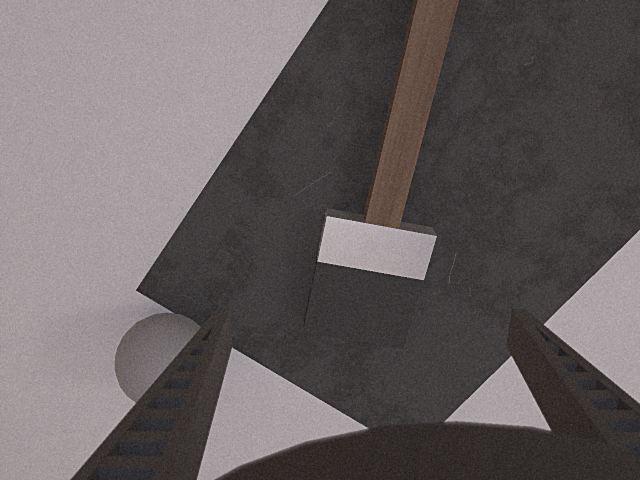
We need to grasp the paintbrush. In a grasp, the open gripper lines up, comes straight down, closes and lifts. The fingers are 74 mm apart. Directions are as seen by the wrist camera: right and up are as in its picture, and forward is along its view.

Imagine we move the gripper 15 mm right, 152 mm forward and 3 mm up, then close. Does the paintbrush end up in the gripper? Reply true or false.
true

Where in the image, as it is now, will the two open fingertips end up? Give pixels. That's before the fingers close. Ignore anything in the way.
[304, 277] and [438, 277]

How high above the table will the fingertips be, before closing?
6 mm

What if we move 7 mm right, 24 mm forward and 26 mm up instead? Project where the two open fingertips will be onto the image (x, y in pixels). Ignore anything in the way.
[267, 232] and [505, 232]

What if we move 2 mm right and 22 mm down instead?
[238, 409] and [516, 410]
